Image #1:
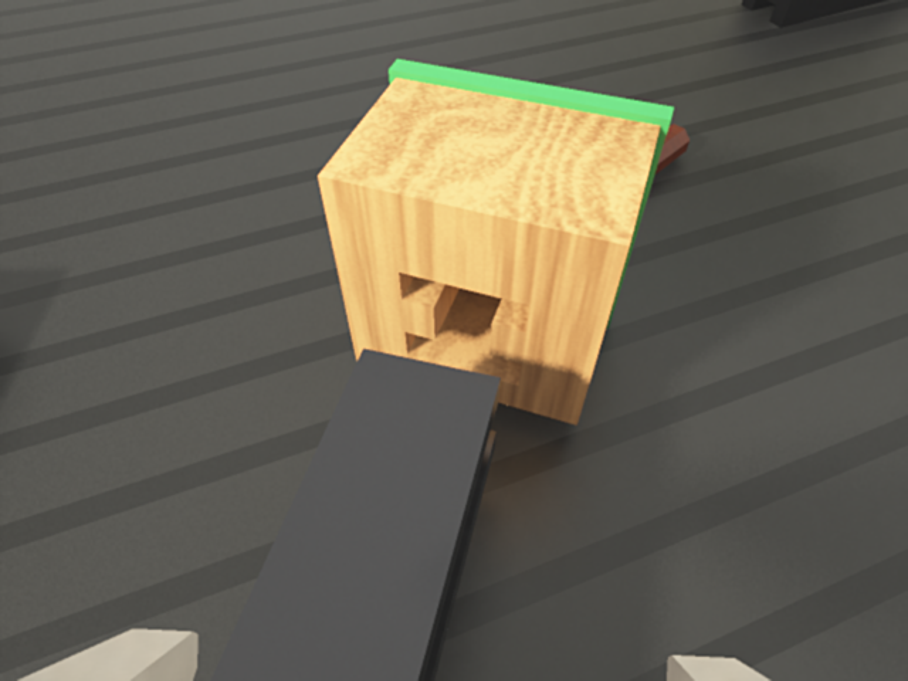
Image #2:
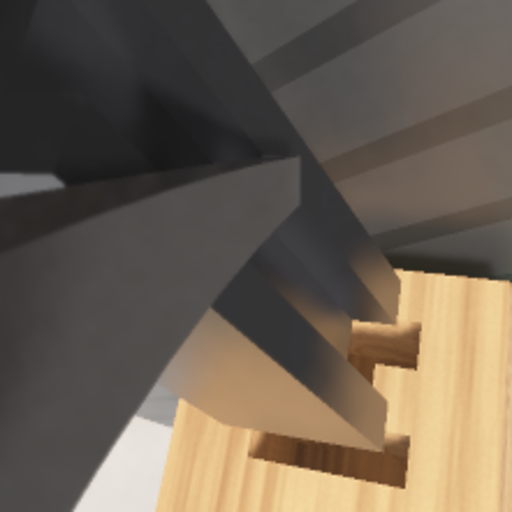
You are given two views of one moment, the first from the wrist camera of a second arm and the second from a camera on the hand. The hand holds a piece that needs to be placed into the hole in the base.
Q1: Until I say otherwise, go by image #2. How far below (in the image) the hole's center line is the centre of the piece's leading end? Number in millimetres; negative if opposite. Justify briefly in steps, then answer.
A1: Leading end at (312, 352), hole at (335, 389)
Gap along the axis ≈ 19.4 mm
Pushed straight in, it lands at (336, 380)
Its miss has a component of 8.5 px toward the top of the picture
Scale that way ≈ 5.39 px/mm
Offset = 8.5 / 5.39 = 1.6 mm
=> -1.6
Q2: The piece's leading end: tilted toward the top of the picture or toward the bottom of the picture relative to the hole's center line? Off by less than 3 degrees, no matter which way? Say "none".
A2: none
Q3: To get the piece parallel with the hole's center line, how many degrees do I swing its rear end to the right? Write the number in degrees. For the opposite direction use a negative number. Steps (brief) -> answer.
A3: Leading end at (312, 352)
50 mm back along its center line: (201, 248)
If it were straight, that would be at (226, 251)
The difference has a component of 25.3 px to the left
At about 6.94 px/mm, that's 25.3 / 6.94 = 3.6 mm
Its rear end leans asin(3.6 / 50) = 4° that way, so its leading end points to the right
=> 4
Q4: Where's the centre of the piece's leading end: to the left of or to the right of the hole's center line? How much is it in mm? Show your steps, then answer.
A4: Leading end at (312, 352), hole at (335, 389)
Gap along the axis ≈ 19.4 mm
Pushed straight in, it lands at (336, 380)
Its miss has a component of 2.0 px to the right
Scale that way ≈ 5.14 px/mm
Offset = 2.0 / 5.14 = 0.4 mm
=> right, 0.4 mm
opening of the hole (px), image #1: (462, 332)
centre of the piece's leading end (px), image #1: (433, 401)
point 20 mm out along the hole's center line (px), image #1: (431, 399)
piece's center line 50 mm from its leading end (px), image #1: (349, 642)
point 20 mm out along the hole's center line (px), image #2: (310, 361)
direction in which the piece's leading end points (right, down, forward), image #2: [0.42, 0.54, 0.73]
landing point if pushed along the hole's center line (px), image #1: (462, 336)
